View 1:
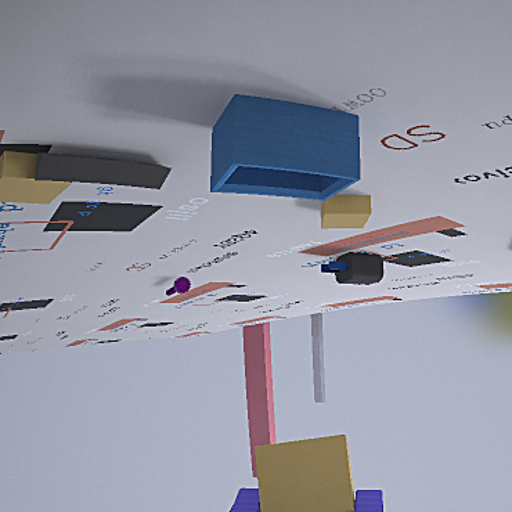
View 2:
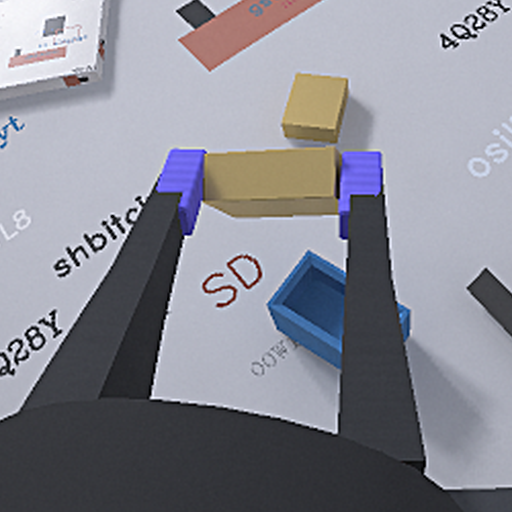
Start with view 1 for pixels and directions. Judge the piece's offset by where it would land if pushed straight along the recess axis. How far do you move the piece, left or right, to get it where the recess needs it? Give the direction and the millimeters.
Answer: 2.7 mm left
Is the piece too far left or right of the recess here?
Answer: right
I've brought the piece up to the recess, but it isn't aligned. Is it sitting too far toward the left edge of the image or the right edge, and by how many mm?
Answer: The right edge, 2.7 mm
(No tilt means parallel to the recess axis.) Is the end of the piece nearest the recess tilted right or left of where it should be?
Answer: left
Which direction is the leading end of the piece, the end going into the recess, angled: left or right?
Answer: left
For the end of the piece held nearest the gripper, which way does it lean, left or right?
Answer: right
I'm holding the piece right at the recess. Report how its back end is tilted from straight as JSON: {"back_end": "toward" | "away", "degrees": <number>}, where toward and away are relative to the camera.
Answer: {"back_end": "toward", "degrees": 21}
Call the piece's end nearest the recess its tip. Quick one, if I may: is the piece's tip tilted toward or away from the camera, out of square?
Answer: Away
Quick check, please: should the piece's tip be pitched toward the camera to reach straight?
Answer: Yes
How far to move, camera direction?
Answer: 6.8 mm away from the camera.
